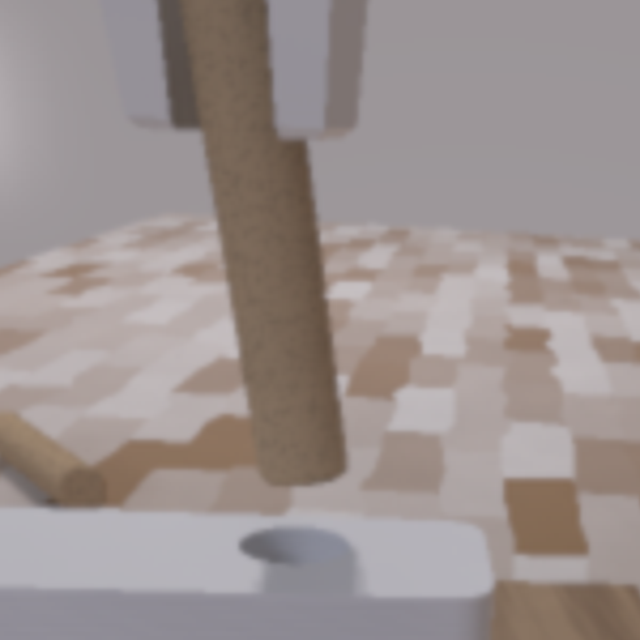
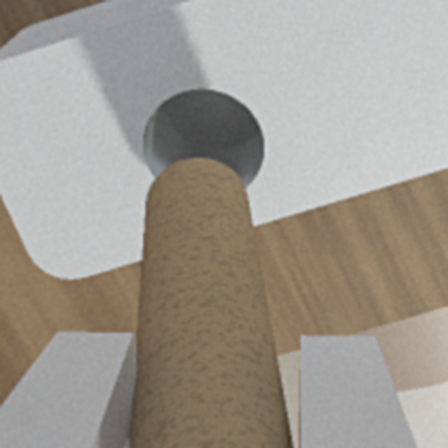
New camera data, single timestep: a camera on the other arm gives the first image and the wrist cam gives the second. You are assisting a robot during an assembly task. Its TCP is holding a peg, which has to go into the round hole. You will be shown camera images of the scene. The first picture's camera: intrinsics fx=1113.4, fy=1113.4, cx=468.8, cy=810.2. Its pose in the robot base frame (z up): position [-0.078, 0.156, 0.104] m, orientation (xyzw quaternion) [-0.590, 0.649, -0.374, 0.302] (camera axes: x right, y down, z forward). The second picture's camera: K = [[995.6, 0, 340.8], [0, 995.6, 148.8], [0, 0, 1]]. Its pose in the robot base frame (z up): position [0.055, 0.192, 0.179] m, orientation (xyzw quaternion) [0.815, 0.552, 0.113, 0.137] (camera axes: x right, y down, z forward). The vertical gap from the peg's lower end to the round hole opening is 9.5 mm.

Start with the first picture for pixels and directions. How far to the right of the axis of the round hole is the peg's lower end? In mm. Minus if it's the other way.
2.0

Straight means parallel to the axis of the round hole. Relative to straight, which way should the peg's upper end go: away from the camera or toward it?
Its upper end should go toward the camera.

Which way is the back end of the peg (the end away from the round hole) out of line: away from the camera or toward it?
Away from the camera

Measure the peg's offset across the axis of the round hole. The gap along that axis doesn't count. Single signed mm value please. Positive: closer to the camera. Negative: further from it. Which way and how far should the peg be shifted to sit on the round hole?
4.3

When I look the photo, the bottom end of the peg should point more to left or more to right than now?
left

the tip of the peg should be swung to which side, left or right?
left
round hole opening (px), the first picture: [294, 544]
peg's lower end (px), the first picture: [305, 476]
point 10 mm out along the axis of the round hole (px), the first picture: [292, 481]
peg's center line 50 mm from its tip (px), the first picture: [249, 101]
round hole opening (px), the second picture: [203, 147]
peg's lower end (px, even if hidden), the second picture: [197, 203]
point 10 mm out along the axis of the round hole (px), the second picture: [196, 172]
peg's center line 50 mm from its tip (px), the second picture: [209, 418]
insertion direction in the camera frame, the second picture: [-0.03, -0.35, 0.94]
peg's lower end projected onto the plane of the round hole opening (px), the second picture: [204, 177]
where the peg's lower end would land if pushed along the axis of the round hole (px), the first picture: [307, 535]

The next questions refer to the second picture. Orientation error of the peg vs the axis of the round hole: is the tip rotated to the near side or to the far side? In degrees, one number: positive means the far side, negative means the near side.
2

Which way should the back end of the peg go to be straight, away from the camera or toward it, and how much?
Away from the camera, 2 degrees.
